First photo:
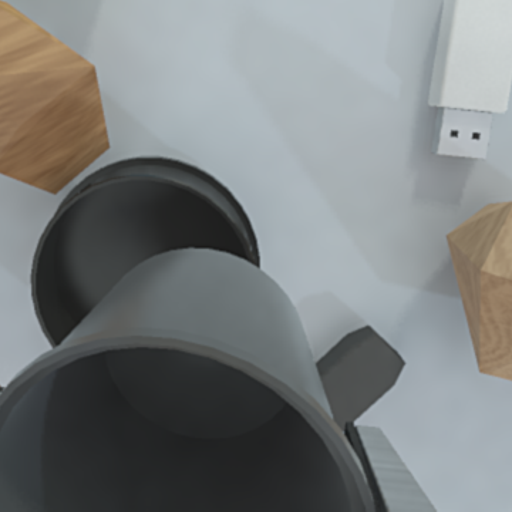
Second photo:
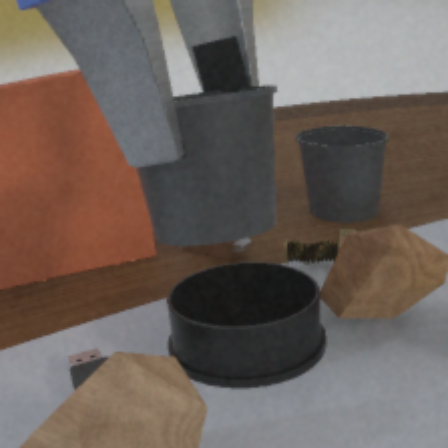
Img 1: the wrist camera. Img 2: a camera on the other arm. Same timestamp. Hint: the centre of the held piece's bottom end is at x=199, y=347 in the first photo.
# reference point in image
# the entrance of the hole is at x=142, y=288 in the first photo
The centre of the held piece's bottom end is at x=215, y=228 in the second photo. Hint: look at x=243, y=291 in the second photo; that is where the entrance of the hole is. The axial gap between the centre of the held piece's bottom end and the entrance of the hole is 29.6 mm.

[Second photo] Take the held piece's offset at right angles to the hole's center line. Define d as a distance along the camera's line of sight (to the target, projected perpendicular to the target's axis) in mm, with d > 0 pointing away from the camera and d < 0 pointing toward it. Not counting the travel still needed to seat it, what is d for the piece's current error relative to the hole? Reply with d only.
-12.6
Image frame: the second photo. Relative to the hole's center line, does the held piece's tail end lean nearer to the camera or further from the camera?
Further
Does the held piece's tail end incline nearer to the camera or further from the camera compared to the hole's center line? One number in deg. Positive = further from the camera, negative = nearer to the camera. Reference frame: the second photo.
7
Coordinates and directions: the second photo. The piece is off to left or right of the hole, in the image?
Left
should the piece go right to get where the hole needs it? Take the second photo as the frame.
yes
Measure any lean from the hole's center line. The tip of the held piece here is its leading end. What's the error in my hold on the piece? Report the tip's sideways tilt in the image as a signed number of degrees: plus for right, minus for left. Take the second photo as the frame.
2°
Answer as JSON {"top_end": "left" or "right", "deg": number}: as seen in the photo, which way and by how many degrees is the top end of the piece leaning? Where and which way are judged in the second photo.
{"top_end": "left", "deg": 2}
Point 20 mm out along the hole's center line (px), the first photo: x=131, y=319
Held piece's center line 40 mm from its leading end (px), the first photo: x=165, y=502
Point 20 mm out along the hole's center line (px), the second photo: x=238, y=240
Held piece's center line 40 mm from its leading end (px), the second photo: x=197, y=108
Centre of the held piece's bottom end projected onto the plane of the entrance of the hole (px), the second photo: x=223, y=308
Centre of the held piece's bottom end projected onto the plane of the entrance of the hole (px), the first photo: x=202, y=295
